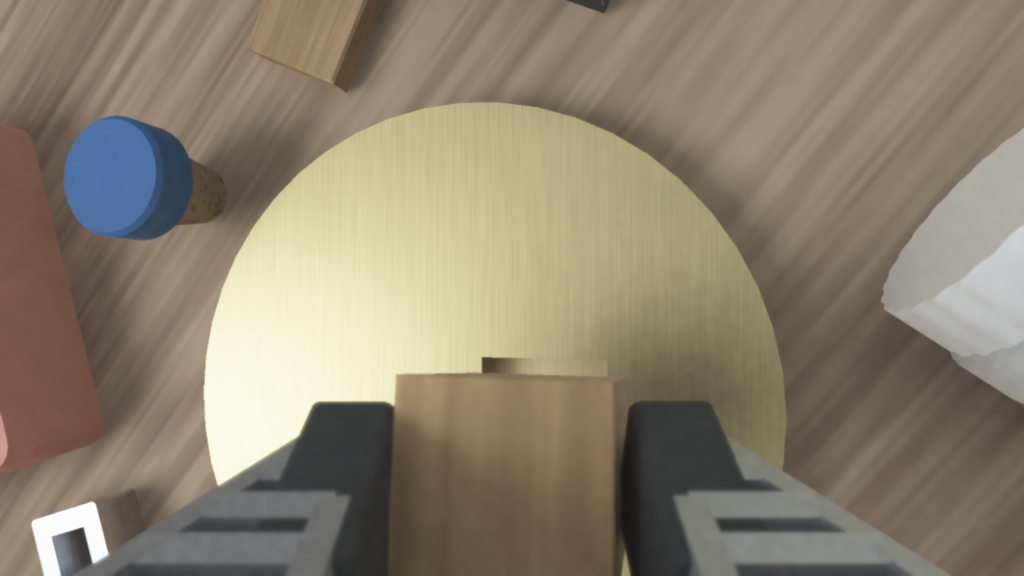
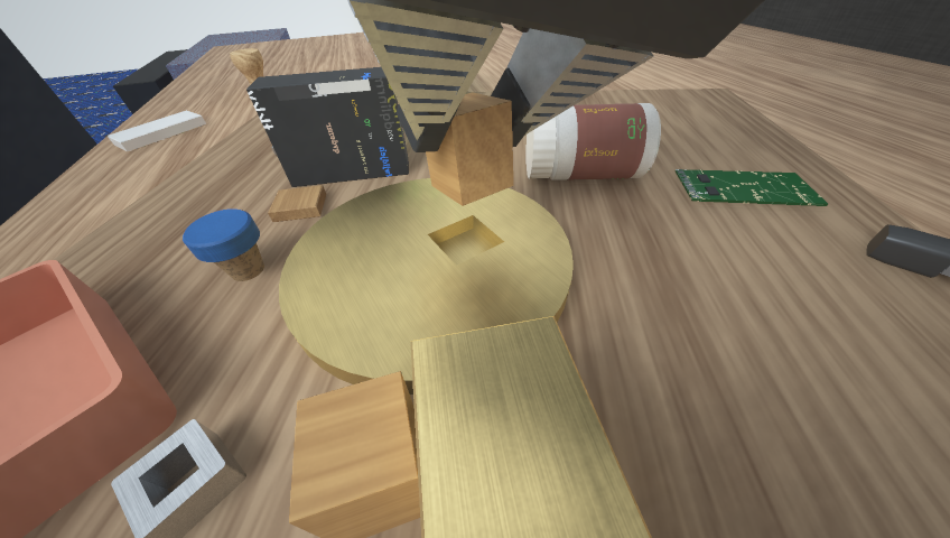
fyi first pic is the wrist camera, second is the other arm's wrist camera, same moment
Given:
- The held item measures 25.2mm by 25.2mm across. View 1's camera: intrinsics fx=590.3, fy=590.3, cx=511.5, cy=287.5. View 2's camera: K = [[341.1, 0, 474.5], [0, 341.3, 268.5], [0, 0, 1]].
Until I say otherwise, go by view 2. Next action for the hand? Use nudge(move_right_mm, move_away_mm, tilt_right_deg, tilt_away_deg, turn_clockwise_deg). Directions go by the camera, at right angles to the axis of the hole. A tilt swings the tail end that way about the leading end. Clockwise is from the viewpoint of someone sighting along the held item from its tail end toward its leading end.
nudge(-4.3, -3.3, 3, -6, 0)

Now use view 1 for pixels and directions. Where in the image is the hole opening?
(542, 422)

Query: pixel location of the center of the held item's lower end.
(546, 453)

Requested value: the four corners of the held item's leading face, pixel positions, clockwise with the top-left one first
(474, 372), (626, 377), (626, 542), (469, 528)

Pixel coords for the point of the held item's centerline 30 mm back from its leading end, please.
(502, 490)

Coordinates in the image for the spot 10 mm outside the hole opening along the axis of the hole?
(533, 433)

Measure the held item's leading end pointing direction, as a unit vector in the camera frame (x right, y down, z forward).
[0.22, 0.13, 0.97]

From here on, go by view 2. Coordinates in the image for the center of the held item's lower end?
(471, 186)

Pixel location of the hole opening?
(465, 238)

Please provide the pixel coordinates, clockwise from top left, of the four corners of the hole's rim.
(427, 234), (472, 215), (504, 241), (456, 265)

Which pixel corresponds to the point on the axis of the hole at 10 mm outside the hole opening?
(464, 220)

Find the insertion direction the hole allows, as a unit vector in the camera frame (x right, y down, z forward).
[0.04, 0.71, 0.70]

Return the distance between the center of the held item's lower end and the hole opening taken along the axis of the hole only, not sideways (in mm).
25.4 mm

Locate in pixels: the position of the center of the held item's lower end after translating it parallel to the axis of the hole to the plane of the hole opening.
(474, 233)

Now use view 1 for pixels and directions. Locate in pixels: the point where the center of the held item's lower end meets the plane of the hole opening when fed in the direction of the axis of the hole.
(569, 421)
